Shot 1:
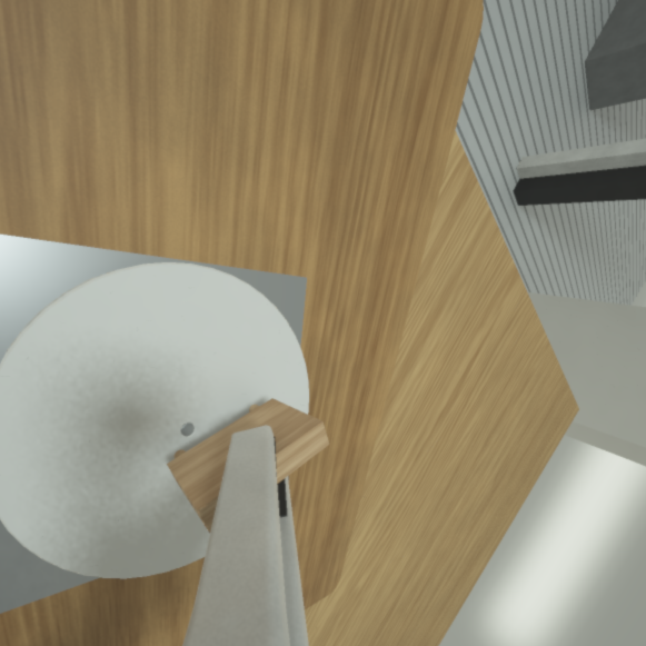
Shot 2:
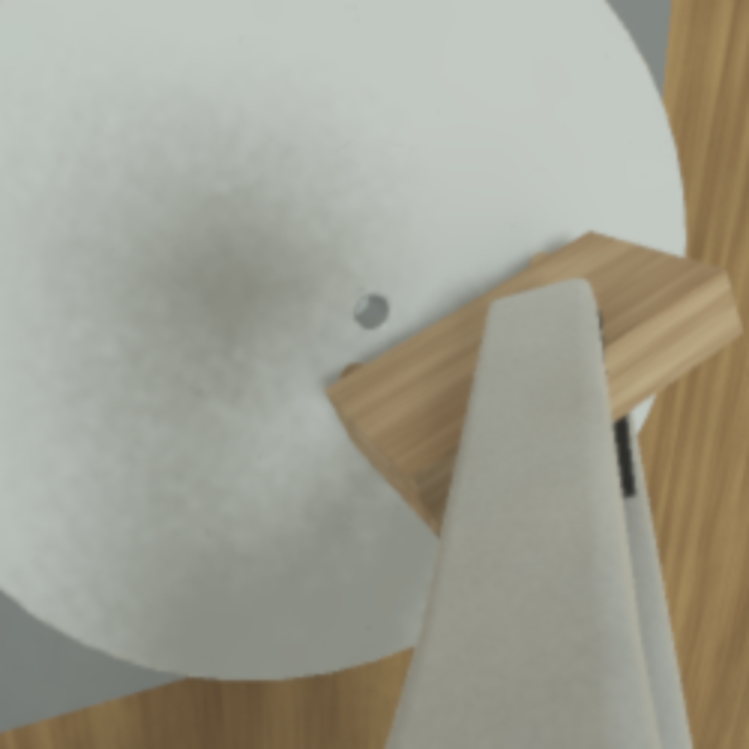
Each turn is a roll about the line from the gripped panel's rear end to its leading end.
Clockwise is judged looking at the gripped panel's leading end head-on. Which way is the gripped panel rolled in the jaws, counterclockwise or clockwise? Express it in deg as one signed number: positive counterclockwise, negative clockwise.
-0.1
